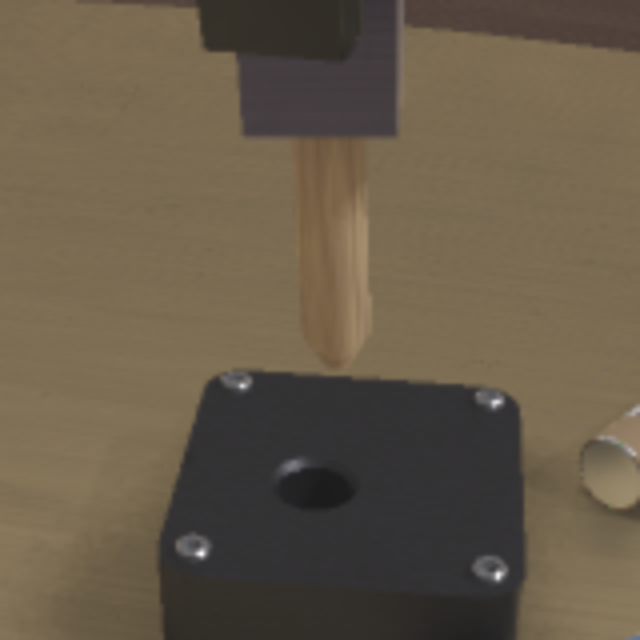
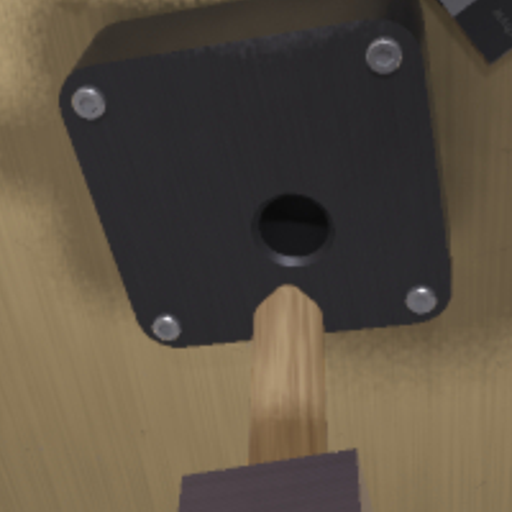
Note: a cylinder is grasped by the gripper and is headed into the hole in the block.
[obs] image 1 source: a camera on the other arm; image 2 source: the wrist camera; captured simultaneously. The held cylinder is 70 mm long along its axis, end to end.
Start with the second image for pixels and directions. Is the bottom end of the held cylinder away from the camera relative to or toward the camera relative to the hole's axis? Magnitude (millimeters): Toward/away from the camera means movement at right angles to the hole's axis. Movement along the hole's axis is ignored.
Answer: Toward, 3.8 mm
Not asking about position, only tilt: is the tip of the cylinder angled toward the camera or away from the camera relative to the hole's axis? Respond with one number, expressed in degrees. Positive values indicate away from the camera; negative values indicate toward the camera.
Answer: -1
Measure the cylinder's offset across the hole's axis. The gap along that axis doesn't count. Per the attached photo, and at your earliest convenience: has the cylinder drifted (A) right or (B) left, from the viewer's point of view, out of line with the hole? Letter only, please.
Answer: A
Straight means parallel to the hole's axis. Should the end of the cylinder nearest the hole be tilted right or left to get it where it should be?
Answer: right
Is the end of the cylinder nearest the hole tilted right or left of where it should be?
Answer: left
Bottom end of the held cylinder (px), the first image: (337, 362)
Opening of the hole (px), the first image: (314, 483)
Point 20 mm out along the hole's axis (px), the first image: (317, 375)
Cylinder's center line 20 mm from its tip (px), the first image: (332, 246)
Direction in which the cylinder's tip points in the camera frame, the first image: [0.01, 0.76, 0.65]
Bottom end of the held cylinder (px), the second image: (288, 295)
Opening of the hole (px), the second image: (292, 230)
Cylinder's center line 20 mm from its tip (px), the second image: (288, 387)
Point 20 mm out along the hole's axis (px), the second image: (279, 299)
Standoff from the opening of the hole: 23.9 mm
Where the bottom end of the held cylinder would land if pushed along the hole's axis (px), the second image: (303, 212)
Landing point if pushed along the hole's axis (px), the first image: (332, 493)
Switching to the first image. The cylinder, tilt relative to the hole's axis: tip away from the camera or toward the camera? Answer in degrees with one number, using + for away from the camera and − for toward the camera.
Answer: +5
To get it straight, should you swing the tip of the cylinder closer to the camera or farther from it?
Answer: closer
